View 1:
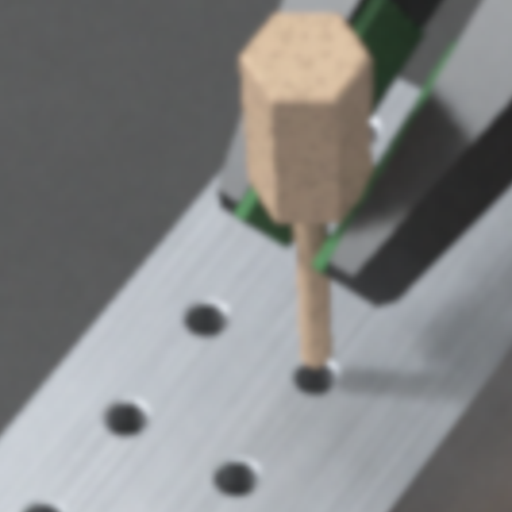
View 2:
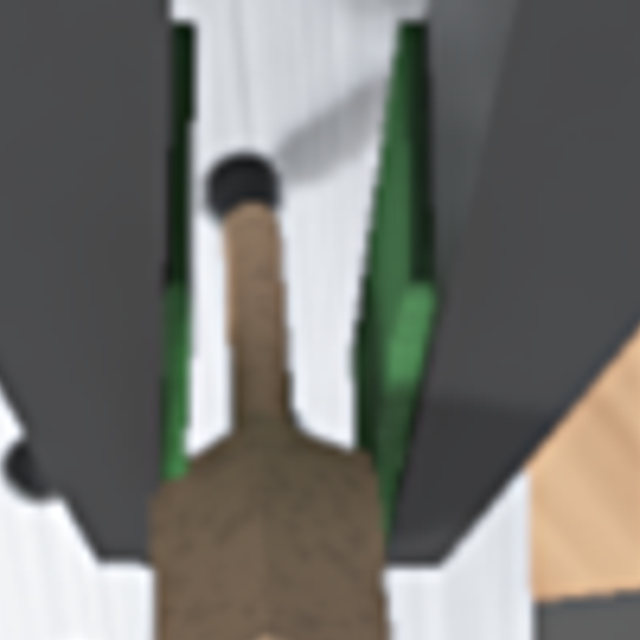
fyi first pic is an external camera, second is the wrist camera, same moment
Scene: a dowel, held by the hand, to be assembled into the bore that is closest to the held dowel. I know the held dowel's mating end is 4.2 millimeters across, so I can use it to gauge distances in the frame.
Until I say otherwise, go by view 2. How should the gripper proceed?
Swing the dowel's rear end 2° toward the viewer, pivoting on its tip. Then push it straight in.
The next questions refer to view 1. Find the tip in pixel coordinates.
(316, 353)
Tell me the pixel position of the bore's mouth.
(315, 375)
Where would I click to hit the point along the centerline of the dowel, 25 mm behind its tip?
(312, 237)
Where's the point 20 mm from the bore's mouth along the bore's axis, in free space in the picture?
(320, 283)
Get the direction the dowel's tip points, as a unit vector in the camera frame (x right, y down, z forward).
[0.04, 0.50, 0.87]
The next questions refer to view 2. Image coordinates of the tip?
(252, 233)
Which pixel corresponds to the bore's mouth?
(243, 193)
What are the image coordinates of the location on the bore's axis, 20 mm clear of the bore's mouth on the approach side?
(260, 322)
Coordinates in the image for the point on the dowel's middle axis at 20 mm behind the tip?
(260, 381)
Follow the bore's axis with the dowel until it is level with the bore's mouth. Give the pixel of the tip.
(247, 199)
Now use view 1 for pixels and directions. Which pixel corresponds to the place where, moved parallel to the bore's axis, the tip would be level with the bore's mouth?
(315, 378)
